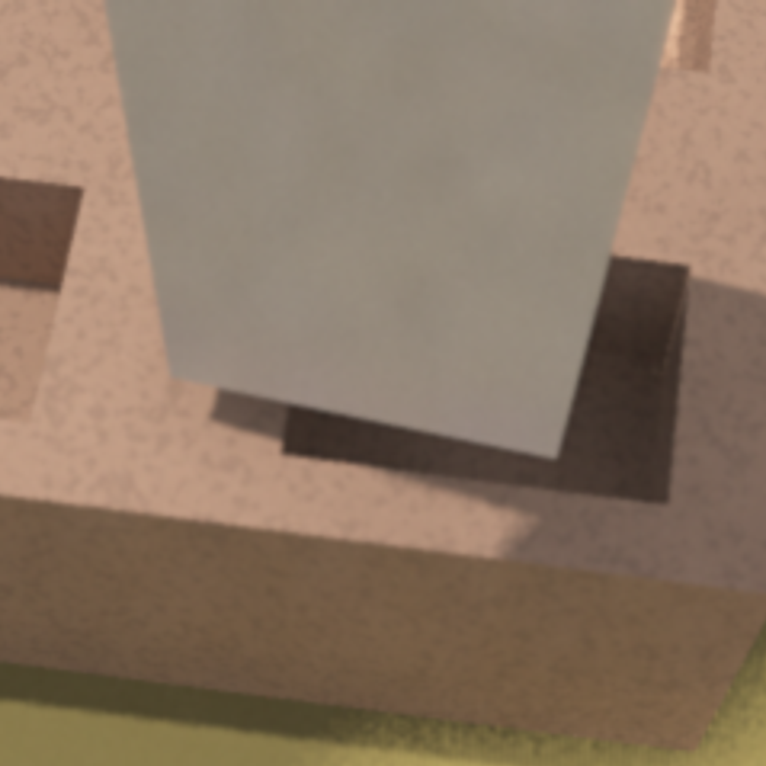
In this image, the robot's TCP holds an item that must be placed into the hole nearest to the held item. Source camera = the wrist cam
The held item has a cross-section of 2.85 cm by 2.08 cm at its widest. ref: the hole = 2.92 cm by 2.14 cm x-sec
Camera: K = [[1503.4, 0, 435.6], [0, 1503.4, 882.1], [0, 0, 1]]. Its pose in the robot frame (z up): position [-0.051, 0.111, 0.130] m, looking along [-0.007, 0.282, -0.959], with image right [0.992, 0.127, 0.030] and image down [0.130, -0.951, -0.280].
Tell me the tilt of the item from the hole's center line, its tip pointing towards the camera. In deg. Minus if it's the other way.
-0.5

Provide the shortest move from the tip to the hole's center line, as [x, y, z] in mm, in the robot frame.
[7.8, -1.3, 0.0]

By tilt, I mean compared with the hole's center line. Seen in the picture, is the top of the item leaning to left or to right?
right

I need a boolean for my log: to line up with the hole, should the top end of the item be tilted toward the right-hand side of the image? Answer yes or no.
no

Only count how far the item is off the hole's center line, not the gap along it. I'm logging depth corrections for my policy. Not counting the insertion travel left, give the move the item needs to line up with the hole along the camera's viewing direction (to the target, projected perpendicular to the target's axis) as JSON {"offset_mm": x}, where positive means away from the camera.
{"offset_mm": -1.9}

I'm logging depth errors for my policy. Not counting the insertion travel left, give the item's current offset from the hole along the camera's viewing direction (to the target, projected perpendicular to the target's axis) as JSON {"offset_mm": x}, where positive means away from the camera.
{"offset_mm": 1.9}

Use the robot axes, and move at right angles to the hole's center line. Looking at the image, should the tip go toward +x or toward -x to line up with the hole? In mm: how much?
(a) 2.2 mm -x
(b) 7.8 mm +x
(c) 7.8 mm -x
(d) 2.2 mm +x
b

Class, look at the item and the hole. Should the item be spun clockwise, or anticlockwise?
anticlockwise

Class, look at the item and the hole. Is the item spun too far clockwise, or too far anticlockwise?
clockwise

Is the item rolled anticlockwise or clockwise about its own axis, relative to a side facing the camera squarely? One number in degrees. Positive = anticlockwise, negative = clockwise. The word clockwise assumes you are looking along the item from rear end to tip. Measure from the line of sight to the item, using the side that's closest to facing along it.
-8.7

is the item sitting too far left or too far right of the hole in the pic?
too far left

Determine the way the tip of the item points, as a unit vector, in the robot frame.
[-0.04, 0.01, -1.00]
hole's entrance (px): (490, 357)
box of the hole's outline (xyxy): [279, 217, 691, 505]
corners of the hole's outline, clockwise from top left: (322, 217), (691, 264), (668, 505), (279, 455)
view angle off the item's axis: 36.7 degrees
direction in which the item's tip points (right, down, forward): [-0.07, 0.27, 0.96]
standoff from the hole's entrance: 2.8 mm
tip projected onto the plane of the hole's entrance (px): (391, 329)
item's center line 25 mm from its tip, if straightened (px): (392, 30)
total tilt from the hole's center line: 2.1 degrees
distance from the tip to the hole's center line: 7.9 mm
